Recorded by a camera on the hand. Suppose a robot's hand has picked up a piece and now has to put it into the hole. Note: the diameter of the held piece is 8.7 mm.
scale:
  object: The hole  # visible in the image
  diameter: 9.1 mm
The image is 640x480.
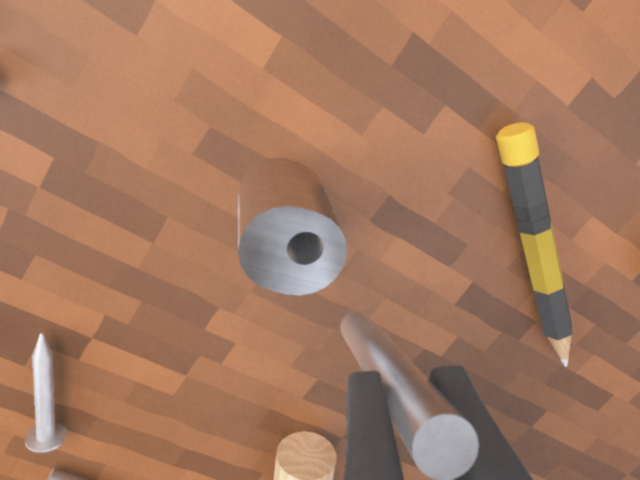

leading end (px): (356, 327)
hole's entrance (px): (305, 248)
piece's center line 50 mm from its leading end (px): (404, 392)
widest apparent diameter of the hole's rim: 37 px
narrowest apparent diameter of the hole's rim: 33 px
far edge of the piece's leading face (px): (361, 342)
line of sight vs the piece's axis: 15 deg
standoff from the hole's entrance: 1.9 mm
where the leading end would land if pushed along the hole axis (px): (355, 323)
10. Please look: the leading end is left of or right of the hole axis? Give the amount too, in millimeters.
right, 6.7 mm
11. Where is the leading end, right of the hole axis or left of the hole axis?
right
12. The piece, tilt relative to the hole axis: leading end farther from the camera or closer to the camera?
farther
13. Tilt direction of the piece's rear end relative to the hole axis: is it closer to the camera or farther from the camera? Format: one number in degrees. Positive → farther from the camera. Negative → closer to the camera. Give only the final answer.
-23
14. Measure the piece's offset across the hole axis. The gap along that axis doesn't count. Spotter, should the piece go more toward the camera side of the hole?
Yes
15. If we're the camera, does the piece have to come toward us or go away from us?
toward us
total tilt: 23 deg
